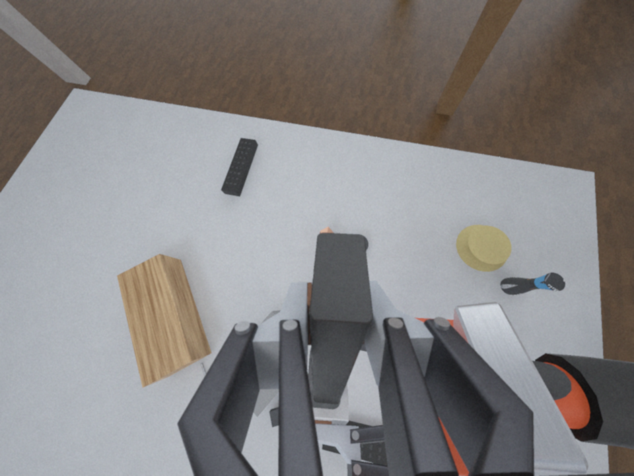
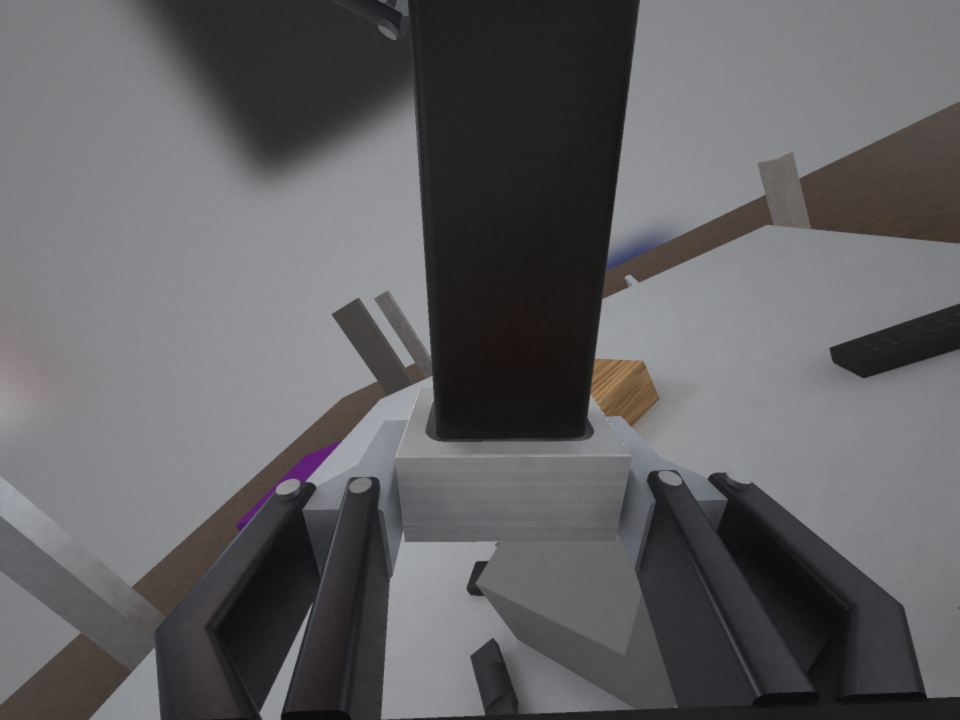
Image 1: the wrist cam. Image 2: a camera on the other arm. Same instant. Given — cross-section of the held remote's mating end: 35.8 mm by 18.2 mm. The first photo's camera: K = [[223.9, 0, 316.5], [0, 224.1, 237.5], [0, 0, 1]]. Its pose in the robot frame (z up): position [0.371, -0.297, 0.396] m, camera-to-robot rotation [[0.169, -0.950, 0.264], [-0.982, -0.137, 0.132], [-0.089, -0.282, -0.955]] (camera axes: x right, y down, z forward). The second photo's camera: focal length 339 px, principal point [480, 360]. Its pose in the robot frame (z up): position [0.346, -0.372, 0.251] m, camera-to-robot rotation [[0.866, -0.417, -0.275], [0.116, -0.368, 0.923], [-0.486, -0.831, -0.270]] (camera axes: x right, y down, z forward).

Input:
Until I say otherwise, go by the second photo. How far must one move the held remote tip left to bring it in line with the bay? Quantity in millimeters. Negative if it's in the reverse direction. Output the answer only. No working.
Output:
+0.3

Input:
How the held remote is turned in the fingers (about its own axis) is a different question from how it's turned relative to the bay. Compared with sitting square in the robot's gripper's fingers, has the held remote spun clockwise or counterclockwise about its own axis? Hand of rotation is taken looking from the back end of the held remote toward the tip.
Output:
Clockwise

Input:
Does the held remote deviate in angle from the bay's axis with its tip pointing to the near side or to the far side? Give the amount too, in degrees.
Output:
0 deg

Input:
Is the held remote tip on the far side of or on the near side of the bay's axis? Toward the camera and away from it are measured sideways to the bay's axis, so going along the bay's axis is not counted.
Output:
Near side

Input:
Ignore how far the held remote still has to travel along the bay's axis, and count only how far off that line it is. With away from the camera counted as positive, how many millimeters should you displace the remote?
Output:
2.3 mm
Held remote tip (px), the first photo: [327, 373]
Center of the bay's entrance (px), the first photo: [324, 373]
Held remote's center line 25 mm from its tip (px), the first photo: [328, 362]
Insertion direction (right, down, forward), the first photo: [0.00, 0.71, 0.71]
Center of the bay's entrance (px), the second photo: [507, 414]
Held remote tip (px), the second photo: [508, 418]
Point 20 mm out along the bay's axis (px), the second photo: [509, 343]
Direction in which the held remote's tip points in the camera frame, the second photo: [0.01, 0.93, 0.37]
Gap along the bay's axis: 0.2 mm
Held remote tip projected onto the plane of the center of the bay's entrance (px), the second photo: [508, 419]
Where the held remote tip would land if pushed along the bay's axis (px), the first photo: [327, 373]
